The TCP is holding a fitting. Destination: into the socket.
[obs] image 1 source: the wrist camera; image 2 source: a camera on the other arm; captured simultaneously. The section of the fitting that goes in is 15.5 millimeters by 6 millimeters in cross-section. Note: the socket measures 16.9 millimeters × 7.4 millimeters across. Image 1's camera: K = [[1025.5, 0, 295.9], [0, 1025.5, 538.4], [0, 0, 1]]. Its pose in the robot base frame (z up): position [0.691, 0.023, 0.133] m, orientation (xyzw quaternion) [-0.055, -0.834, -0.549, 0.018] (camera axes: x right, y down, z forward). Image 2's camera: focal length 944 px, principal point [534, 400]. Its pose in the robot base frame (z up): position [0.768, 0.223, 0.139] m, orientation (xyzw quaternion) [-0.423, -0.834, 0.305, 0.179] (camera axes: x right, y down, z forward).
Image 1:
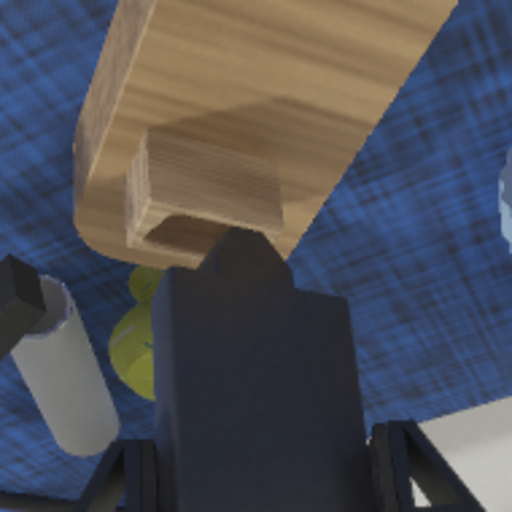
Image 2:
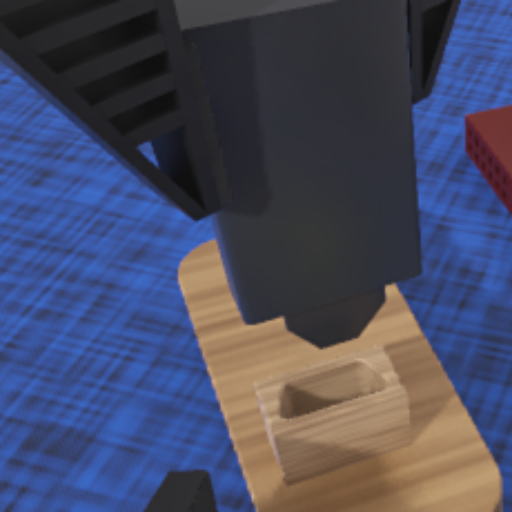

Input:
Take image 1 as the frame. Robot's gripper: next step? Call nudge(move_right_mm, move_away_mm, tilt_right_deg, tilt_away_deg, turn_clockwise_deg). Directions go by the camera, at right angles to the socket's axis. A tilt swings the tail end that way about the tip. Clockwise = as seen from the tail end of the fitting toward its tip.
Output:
nudge(-5.8, 4.3, 0, 0, 2)
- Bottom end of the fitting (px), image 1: [244, 234]
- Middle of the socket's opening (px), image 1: [205, 239]
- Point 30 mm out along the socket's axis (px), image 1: [217, 414]
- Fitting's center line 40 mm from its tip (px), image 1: [267, 481]
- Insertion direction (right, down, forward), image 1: [-0.09, -0.91, 0.40]
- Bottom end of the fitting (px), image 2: [337, 338]
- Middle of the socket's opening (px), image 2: [330, 386]
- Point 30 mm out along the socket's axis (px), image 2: [301, 229]
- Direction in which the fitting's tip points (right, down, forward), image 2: [-0.04, 0.66, 0.75]
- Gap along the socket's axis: 3.1 mm
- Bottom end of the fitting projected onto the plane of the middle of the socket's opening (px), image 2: [339, 352]
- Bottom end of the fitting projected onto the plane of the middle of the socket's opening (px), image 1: [243, 217]
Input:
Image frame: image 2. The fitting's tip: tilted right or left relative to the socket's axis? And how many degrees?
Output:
0°
